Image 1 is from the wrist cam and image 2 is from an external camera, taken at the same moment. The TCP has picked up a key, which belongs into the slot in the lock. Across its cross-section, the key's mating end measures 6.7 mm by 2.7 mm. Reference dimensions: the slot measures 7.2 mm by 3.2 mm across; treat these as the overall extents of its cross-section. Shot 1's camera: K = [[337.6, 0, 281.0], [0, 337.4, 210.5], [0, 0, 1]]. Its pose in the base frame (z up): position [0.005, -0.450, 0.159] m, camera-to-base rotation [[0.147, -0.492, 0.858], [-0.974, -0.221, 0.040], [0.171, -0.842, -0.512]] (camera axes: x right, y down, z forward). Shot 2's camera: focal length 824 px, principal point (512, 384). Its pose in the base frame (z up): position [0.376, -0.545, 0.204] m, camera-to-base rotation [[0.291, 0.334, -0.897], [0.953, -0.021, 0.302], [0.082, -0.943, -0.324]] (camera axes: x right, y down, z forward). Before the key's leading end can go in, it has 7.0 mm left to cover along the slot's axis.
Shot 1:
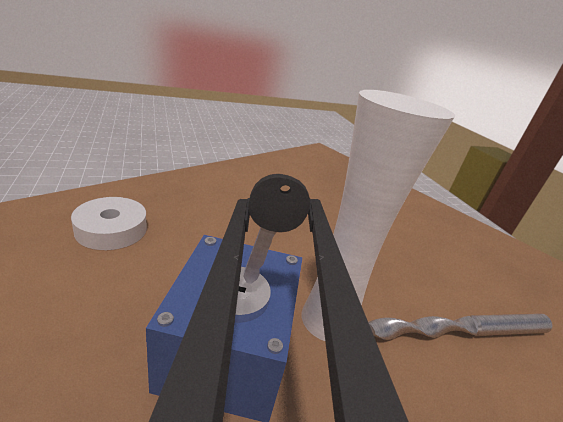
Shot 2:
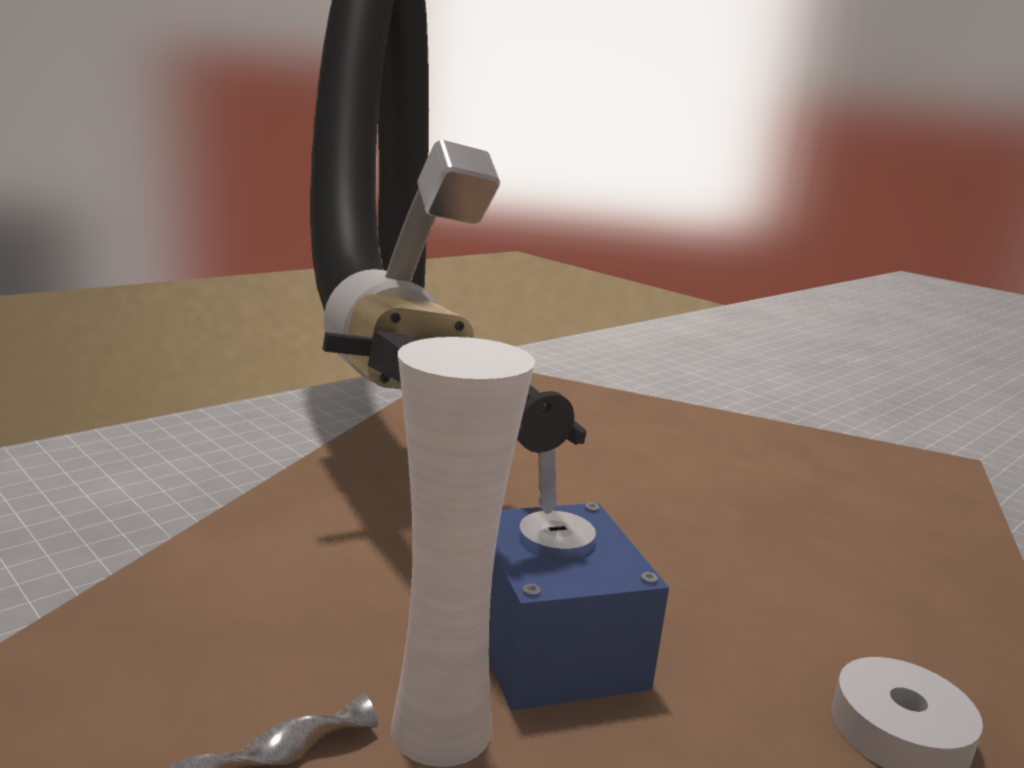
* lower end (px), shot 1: (249, 281)
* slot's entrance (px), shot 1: (237, 288)
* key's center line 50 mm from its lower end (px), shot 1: (288, 179)
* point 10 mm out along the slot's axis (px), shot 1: (240, 271)
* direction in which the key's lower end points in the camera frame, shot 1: [-0.33, 0.84, 0.44]
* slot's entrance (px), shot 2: (557, 528)
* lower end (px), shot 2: (547, 511)
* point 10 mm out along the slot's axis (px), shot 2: (560, 505)
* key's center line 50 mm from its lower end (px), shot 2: (543, 396)
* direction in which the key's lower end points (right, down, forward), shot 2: [0.04, 0.90, 0.44]
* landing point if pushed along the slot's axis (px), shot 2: (545, 527)
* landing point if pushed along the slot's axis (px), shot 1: (247, 292)
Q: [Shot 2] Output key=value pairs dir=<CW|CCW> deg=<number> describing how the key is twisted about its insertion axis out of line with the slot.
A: dir=CCW deg=9.2
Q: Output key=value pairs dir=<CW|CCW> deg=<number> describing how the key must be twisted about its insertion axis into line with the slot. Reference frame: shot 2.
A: dir=CW deg=9.2
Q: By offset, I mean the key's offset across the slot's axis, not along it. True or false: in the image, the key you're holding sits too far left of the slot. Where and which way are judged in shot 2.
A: True
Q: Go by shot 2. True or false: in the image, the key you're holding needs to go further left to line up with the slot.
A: False
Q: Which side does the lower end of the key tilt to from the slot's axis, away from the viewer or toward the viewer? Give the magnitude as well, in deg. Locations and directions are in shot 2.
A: away, 8.1°
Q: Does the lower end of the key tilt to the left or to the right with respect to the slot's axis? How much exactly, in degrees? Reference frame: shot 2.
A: right, 6.4°
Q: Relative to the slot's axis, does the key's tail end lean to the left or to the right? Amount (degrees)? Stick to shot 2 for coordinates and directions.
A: left, 6.4°
